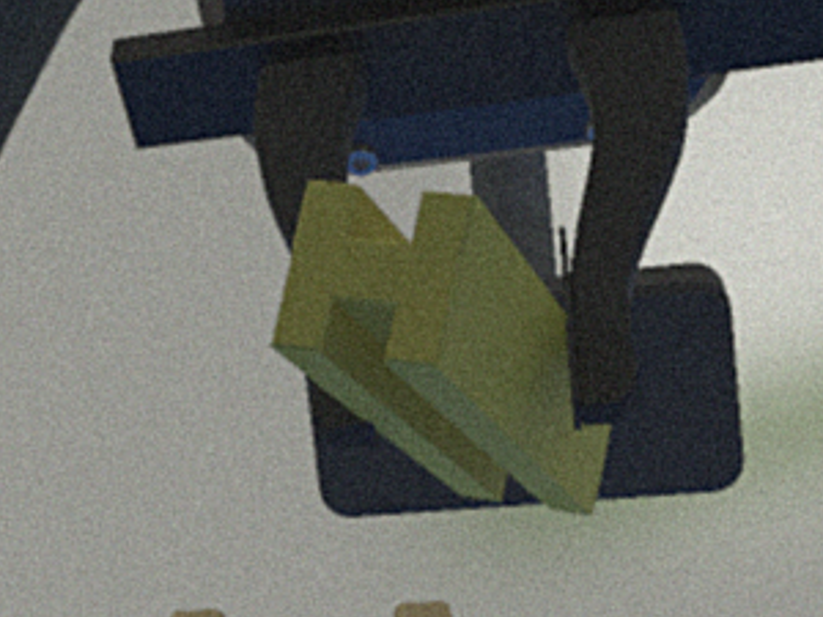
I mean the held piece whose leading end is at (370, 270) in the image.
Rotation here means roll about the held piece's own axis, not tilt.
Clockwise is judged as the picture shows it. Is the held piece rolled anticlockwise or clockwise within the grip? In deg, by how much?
16° clockwise
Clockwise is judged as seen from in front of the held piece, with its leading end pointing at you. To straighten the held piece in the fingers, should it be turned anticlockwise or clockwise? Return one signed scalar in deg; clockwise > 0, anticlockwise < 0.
-16
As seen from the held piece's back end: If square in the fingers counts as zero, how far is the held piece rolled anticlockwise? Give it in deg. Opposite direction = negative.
16
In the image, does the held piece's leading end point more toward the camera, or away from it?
Toward
